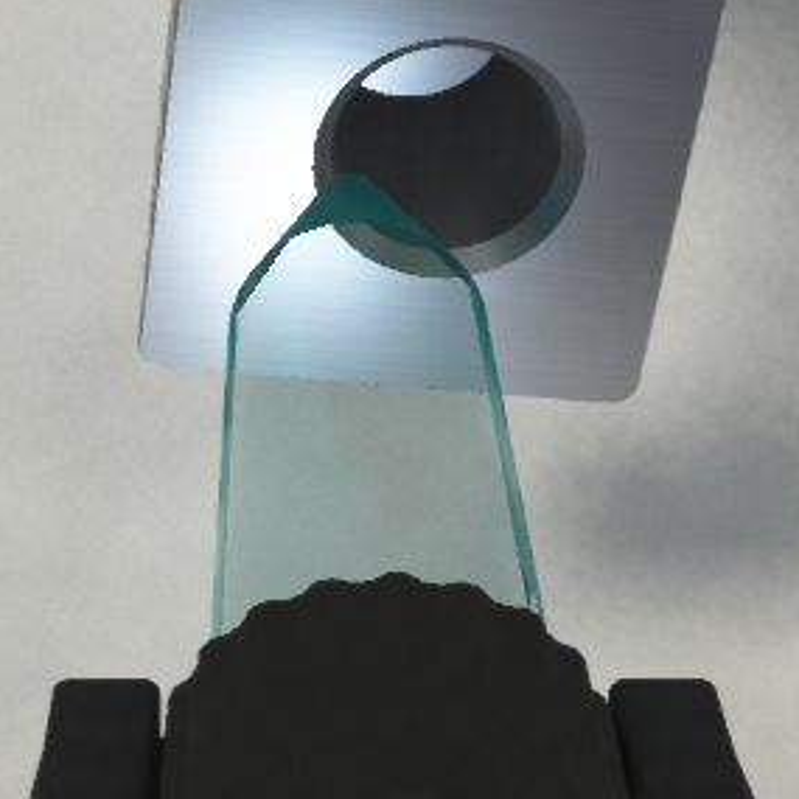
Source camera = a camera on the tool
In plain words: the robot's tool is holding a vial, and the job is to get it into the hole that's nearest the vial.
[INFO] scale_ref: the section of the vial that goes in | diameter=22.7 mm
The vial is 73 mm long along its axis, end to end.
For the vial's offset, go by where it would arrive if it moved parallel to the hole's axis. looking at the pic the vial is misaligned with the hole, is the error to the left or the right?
to the left
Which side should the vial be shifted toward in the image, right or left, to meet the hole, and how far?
Right, 10.5 mm
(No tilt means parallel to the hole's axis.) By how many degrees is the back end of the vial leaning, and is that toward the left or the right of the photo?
2°, toward the left.
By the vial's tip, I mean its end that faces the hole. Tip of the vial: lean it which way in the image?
Left
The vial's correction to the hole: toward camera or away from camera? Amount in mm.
Toward camera, 2.0 mm.
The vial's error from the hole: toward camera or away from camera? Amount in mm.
Away from camera, 2.0 mm.
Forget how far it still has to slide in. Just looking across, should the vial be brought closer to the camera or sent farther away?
closer
